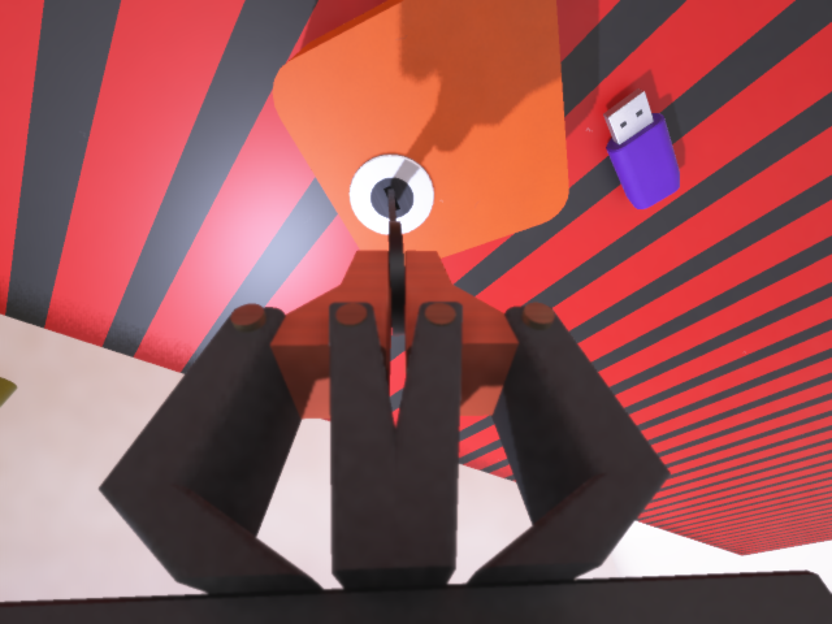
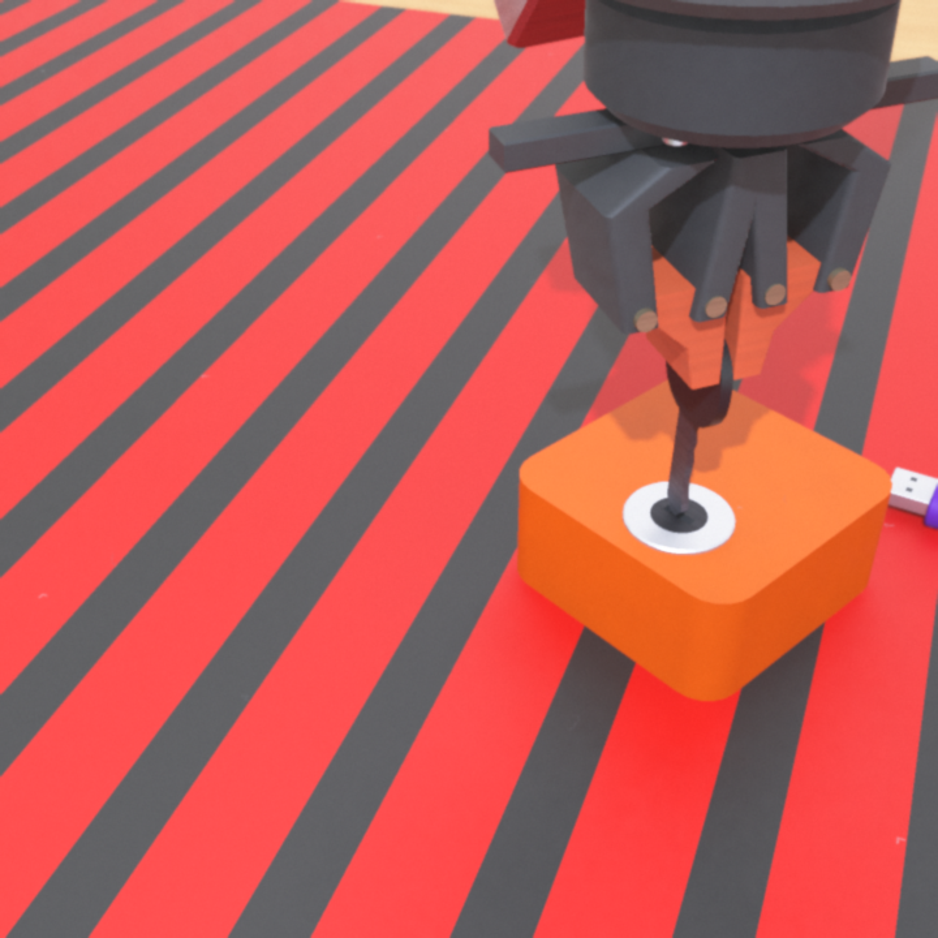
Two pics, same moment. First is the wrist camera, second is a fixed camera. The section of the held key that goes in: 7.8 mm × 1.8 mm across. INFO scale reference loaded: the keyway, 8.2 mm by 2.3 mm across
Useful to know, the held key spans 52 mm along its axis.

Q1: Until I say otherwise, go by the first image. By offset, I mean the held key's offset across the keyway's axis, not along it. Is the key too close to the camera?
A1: Yes.
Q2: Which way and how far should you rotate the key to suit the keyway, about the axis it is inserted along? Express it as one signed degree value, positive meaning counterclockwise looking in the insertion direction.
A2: +23°
